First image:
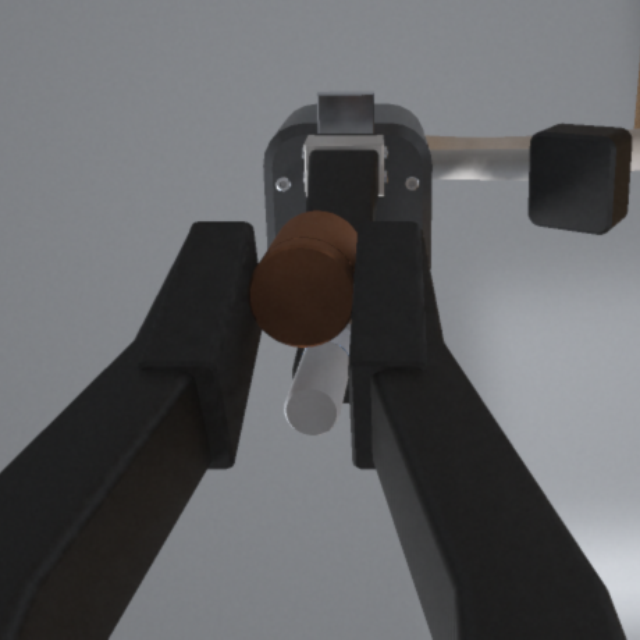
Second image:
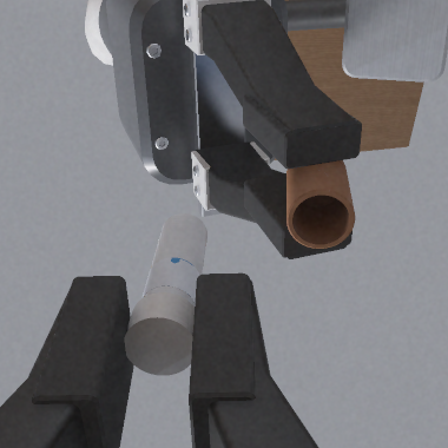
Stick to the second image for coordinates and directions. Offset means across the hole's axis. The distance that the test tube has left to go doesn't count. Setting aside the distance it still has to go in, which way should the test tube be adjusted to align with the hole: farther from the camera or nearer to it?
Nearer

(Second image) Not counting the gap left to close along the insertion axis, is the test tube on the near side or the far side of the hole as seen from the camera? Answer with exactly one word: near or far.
far

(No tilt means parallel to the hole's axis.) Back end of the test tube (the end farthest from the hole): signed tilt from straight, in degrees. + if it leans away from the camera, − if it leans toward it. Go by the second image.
-2.5°

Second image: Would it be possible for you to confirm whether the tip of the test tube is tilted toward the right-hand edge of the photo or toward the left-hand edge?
It is tilted toward the left-hand edge.

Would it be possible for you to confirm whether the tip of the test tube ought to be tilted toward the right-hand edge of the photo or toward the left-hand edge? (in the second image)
It ought to be tilted toward the right-hand edge.

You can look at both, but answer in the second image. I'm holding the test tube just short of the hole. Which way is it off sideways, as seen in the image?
Left.
